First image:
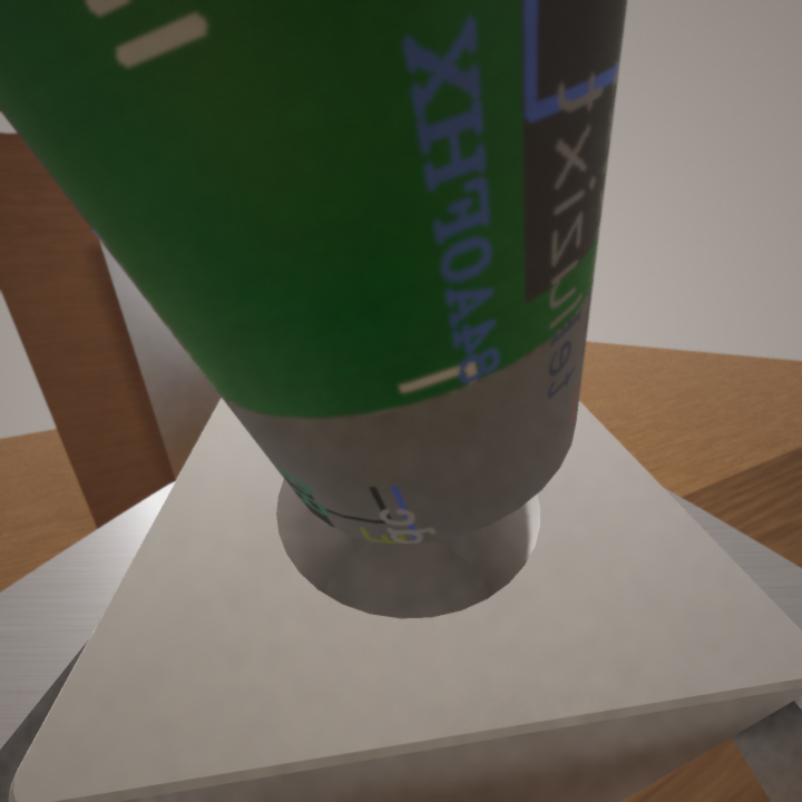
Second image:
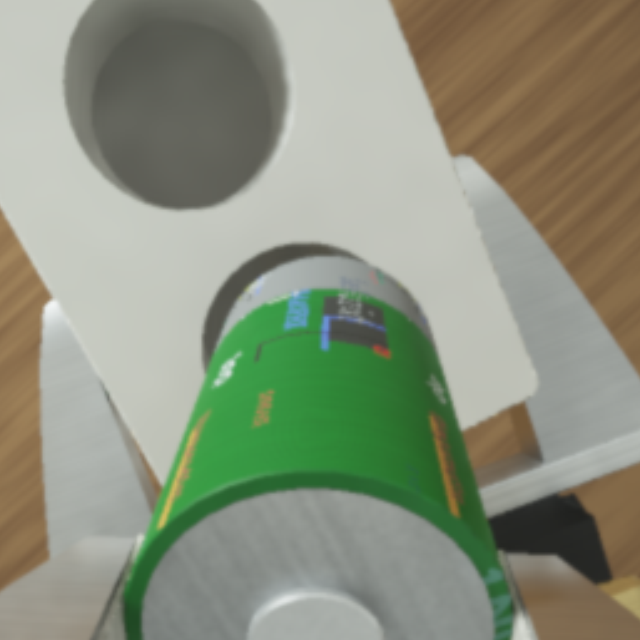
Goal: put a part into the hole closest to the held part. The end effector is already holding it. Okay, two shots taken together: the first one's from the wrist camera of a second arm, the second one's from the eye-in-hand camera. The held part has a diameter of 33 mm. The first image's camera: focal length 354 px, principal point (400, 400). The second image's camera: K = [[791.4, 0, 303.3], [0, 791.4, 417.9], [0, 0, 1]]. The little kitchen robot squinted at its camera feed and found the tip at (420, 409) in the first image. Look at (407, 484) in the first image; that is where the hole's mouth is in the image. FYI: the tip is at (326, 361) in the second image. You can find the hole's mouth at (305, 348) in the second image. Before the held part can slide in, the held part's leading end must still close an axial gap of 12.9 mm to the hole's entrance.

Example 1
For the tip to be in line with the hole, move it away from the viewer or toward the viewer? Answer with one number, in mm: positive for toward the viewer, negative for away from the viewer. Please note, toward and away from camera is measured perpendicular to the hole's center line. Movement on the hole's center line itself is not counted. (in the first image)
-0.2

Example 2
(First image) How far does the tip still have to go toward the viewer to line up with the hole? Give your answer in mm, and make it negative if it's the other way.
-0.2
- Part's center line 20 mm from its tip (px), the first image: (370, 234)
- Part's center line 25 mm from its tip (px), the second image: (323, 438)
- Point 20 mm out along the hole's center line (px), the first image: (408, 353)

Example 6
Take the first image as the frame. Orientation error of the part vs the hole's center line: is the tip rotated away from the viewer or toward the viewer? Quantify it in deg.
8 deg away

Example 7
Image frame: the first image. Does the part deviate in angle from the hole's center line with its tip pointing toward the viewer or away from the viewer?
Away
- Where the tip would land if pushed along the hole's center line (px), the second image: (314, 346)
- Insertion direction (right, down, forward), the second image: [-0.14, -0.26, 0.96]
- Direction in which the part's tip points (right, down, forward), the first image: [0.24, 0.73, 0.65]
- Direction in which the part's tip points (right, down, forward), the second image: [0.04, -0.45, 0.89]
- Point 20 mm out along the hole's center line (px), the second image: (325, 372)

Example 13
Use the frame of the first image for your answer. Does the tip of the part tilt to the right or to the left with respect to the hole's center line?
Right

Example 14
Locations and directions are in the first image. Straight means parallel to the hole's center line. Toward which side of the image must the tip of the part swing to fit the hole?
Left
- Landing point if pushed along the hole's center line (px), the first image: (418, 485)
